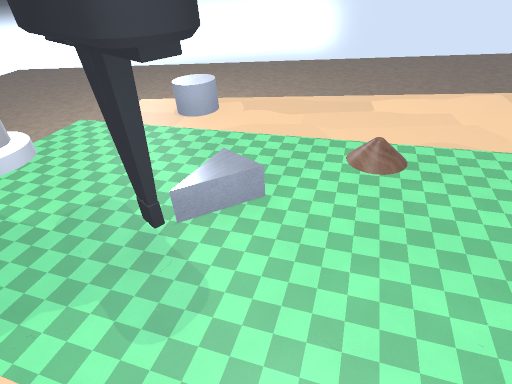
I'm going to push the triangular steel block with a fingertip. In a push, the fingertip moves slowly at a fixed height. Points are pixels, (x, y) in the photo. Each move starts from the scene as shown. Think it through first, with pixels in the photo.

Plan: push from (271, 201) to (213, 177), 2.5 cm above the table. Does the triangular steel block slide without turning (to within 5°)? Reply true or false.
Center of mass: (222, 182)
Looking along the push, its line passes 1.0 cm left of the center of mass.
Pushing on the left turns it clockwise.
Answer: false

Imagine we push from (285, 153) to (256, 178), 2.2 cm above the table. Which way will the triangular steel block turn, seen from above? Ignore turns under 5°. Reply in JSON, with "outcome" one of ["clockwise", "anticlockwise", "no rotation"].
Center of mass: (222, 182)
Looking along the push, its line passes 2.9 cm left of the center of mass.
Pushing on the left turns it clockwise.
Answer: {"outcome": "clockwise"}
